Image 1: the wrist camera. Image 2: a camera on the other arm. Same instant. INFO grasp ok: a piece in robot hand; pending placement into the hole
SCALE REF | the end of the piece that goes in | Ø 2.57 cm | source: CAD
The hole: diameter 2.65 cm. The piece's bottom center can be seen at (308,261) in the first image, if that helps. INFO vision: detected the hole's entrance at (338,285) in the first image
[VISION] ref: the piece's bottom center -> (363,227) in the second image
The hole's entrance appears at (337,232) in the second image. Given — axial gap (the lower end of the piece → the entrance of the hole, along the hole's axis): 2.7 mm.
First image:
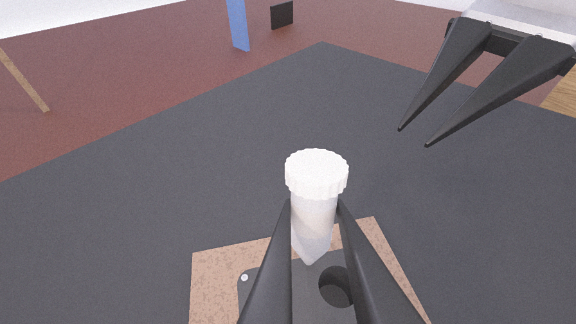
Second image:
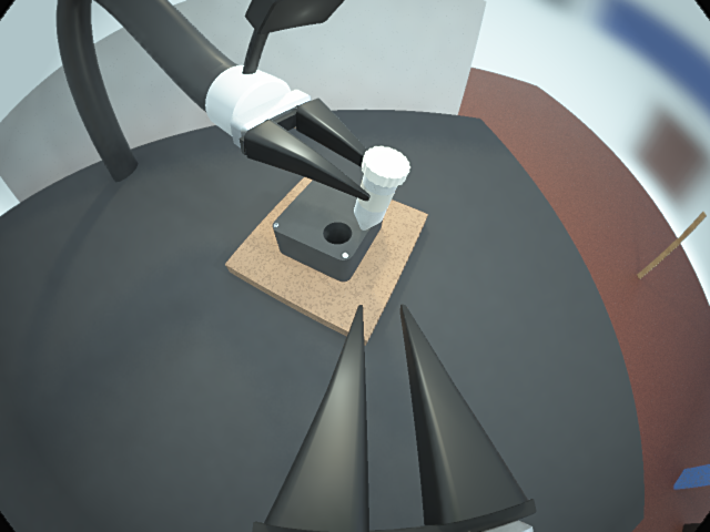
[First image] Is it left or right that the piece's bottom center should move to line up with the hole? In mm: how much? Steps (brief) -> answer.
Bottom at (308,261), hole at (338,285)
Gap along the axis ≈ 2.7 mm
Pushed straight in, it lands at (308,262)
Its miss has a component of 34.5 px left
Scale that way ≈ 1.52 px/mm
Offset = 34.5 / 1.52 = 22.7 mm
Answer: Right, 22.7 mm
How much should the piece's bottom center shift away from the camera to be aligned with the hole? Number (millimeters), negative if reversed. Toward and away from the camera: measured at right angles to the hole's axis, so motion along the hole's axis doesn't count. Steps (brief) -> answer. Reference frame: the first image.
The first image: bottom at (308,261), hole at (338,285)
The second image: bottom at (363,227), hole at (337,232)
Let g be the gap along the axis, d the offset away from the first image's camera, and s the offset to the right in the first image
s ≈ -22.7 mm
In the first image it looks 5.1 mm out along the axis: 0.36 g + 0.92 d + 0.16 s = 5.1
In the second image it looks 4.6 mm out along the axis: 0.64 g - 0.67 d - 0.38 s = 4.6
Solving: g = 2.6 mm, d = 8.5 mm
Answer: -8.5
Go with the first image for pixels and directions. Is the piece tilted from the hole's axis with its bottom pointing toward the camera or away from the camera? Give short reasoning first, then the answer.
Bottom at (308,261)
50 mm back along its center line: (312,210)
If it were straight, that would be at (313,222)
The difference has a component of 12.5 px away from the camera
At about 1.51 px/mm, that's 12.5 / 1.51 = 8.3 mm
Its top leans asin(8.3 / 50) = 10° that way, so its bottom points toward the camera
Answer: Toward
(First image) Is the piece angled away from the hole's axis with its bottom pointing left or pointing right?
Right
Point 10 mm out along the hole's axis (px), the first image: (340,280)
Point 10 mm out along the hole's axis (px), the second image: (337,225)
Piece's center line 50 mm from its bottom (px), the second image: (376,191)
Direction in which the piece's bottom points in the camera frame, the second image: [-0.17, 0.43, 0.89]
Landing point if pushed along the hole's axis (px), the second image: (363,229)
